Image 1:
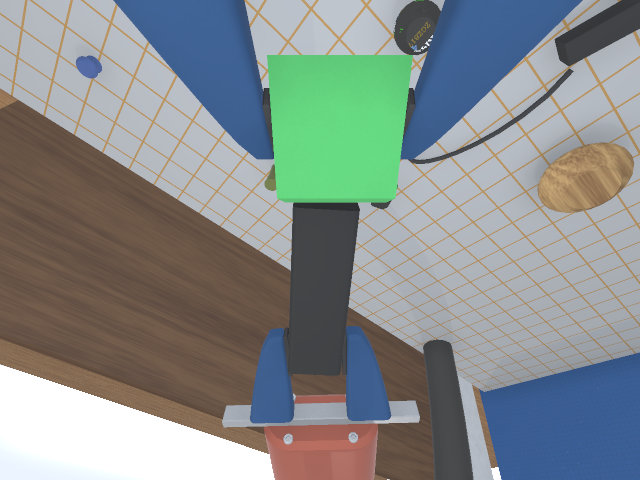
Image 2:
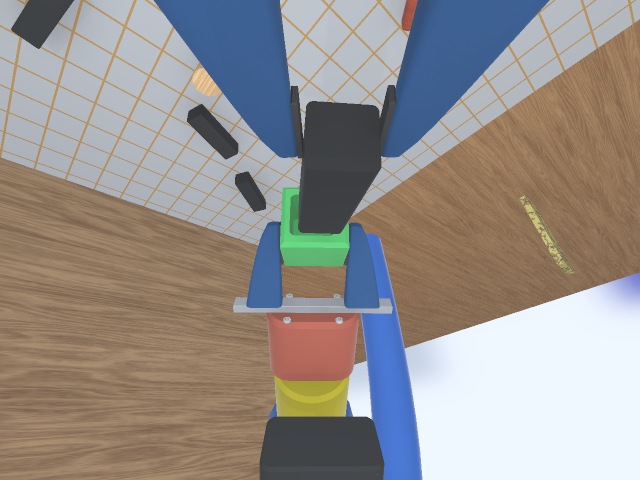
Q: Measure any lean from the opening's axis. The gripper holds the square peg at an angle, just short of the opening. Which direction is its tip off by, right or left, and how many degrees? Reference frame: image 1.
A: Right, 3 degrees
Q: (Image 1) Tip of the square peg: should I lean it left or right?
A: Left.
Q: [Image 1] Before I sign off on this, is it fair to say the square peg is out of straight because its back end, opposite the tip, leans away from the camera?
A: No
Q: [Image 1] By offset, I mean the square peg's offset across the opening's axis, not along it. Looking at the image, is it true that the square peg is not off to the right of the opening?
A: Yes
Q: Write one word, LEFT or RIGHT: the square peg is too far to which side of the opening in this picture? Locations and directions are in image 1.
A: LEFT
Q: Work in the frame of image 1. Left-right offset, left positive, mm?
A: 4.5 mm
